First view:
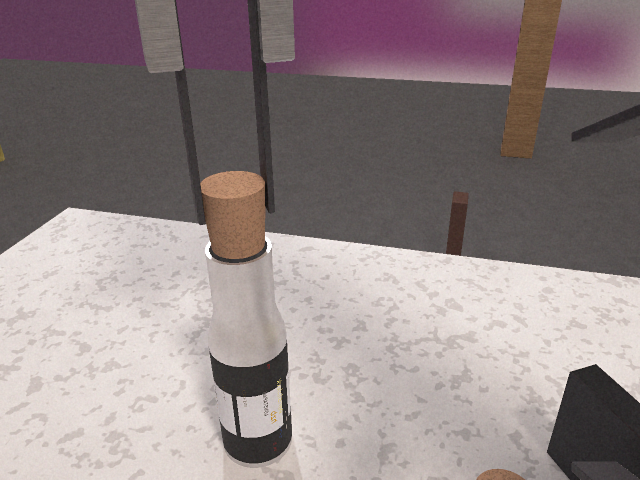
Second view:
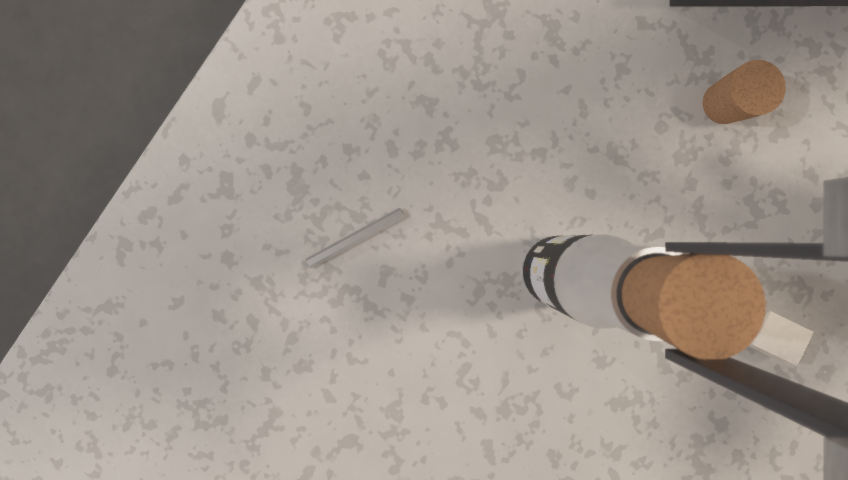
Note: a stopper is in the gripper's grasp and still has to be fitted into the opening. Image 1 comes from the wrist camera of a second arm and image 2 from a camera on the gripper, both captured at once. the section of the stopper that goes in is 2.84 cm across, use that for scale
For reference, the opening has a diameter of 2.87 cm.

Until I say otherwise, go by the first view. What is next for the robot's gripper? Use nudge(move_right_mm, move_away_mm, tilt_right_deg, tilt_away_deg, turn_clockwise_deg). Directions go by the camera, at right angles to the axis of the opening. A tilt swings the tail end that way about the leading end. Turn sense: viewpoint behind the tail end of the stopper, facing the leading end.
nudge(0.0, -0.1, 0, 0, 0)
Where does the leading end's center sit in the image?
(238, 244)
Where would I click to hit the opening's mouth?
(238, 247)
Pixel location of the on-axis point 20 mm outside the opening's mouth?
(234, 210)
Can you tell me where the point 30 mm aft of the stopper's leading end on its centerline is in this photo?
(232, 189)
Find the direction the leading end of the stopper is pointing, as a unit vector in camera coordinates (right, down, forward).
[0.01, 0.86, 0.51]
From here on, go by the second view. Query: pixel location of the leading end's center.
(659, 294)
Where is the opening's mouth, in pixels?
(657, 294)
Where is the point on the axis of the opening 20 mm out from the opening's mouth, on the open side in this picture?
(687, 300)
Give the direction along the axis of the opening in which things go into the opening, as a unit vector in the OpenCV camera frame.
[0.00, 0.00, 1.00]
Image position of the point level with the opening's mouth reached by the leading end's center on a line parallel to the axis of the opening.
(657, 293)
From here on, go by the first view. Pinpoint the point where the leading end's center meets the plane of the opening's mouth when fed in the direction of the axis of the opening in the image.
(238, 247)
